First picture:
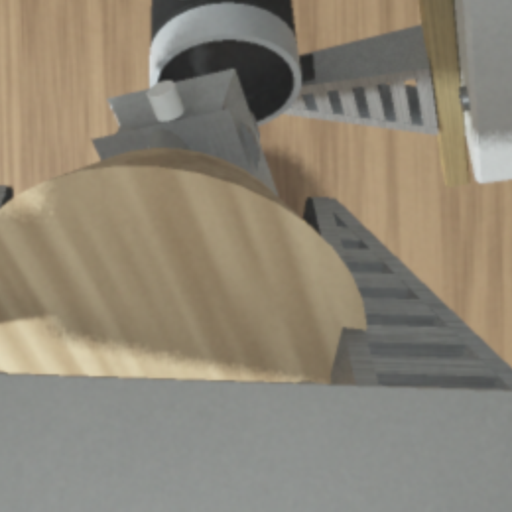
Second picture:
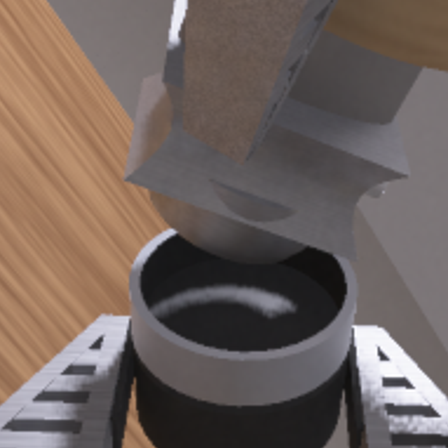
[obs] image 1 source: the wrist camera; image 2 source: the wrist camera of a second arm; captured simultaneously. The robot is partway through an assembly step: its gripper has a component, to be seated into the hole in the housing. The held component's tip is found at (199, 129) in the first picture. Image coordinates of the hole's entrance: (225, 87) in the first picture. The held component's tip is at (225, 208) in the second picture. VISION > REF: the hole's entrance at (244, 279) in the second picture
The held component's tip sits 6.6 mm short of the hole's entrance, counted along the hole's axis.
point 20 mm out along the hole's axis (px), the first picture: (229, 172)
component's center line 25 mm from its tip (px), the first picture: (182, 210)
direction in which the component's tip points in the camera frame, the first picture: [0.13, -0.59, 0.80]
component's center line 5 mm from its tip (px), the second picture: (239, 178)
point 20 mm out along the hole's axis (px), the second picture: (250, 146)
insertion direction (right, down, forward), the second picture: [-0.06, 0.76, 0.65]
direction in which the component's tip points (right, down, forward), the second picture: [-0.41, 0.71, 0.58]
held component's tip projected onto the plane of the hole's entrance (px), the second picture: (224, 248)
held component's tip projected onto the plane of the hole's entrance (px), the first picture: (198, 102)
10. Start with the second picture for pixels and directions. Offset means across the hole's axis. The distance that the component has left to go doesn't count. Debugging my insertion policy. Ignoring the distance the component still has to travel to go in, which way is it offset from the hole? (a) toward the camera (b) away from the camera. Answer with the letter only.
b
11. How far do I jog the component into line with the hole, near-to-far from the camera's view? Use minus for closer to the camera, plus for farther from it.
-6.5 mm
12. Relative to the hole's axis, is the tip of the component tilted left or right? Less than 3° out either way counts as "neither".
left
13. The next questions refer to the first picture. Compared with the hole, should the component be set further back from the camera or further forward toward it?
Further forward
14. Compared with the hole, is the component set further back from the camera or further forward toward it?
Further back
